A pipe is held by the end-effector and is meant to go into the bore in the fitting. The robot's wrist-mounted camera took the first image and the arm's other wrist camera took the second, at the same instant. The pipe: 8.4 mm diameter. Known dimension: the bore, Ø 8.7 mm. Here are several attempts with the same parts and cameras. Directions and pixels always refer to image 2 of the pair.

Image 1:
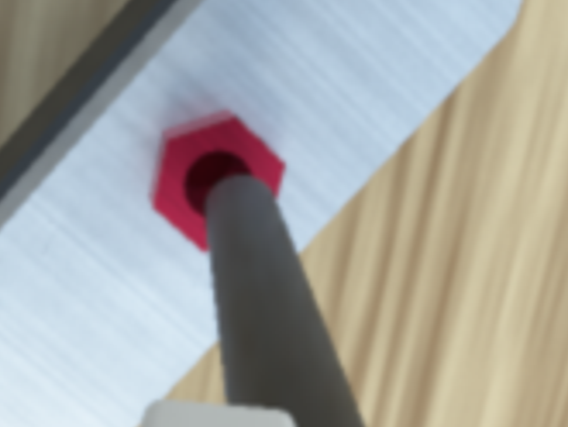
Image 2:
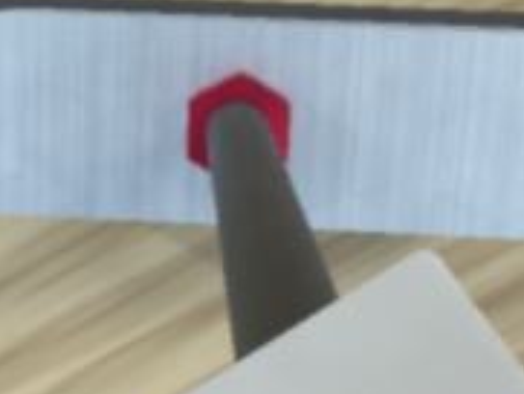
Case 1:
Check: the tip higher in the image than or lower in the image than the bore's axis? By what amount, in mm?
1.3 mm higher
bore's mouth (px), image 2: [238, 131]

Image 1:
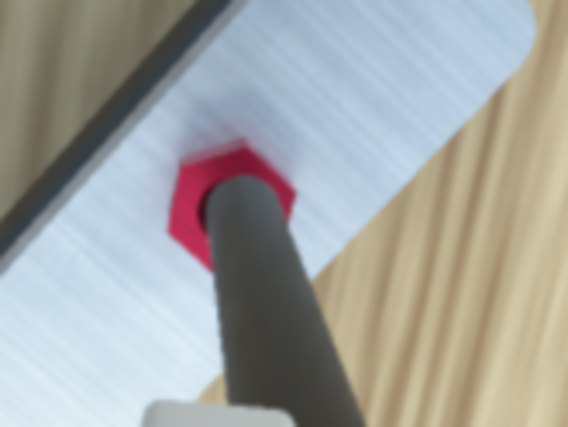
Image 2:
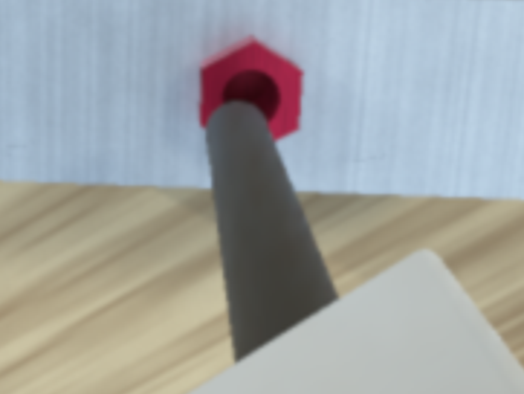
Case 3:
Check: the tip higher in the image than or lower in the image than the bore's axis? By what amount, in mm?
1.7 mm lower
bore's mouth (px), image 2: [251, 99]

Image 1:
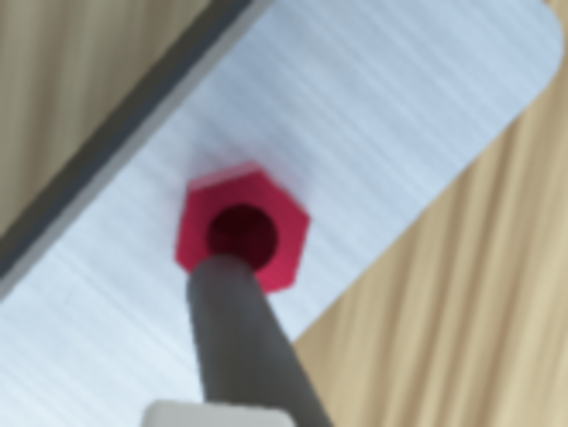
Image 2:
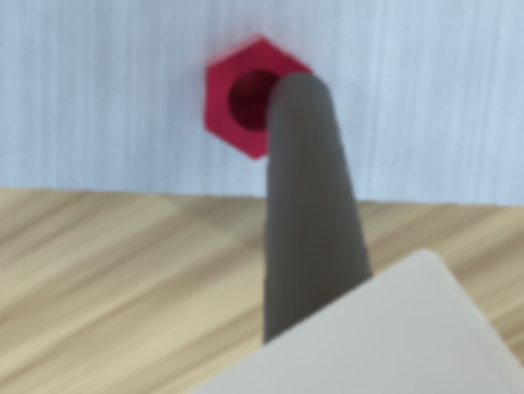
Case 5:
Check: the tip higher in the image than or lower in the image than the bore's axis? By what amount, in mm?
0.8 mm higher
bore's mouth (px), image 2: [258, 100]
